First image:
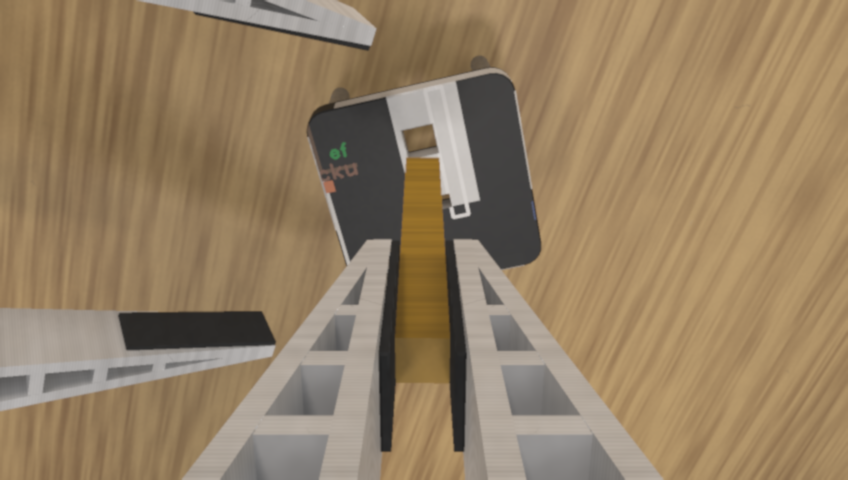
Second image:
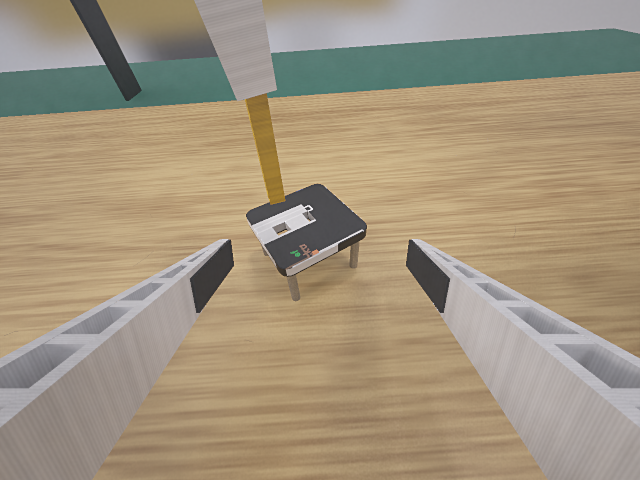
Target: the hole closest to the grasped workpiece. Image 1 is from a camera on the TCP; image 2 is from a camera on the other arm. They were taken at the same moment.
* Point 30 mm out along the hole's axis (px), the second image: (271, 180)
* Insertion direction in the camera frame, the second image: [0.05, 0.68, 0.73]
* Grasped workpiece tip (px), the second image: (276, 198)

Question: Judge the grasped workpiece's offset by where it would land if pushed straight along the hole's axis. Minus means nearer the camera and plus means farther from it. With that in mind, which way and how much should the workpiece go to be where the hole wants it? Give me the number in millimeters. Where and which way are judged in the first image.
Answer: -0.6 mm

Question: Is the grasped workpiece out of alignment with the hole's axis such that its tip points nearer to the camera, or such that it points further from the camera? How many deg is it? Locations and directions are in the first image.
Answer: 0°
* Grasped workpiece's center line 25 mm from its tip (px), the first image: (422, 220)
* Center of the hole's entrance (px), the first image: (420, 142)
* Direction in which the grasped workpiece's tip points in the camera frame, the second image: [0.04, 0.67, 0.75]
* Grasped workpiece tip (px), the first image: (422, 173)
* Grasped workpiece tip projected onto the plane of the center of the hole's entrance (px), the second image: (282, 227)
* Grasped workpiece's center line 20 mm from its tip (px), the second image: (268, 160)
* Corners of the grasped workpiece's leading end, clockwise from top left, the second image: (267, 195), (281, 192), (285, 201), (270, 204)
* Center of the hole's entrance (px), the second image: (281, 228)
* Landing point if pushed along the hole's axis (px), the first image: (420, 144)
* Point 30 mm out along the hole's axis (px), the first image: (423, 187)

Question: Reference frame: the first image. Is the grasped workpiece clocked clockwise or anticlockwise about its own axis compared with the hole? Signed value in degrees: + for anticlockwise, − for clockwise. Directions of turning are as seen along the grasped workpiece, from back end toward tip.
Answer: -13
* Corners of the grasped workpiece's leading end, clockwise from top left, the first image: (406, 157), (439, 157), (439, 188), (406, 188)
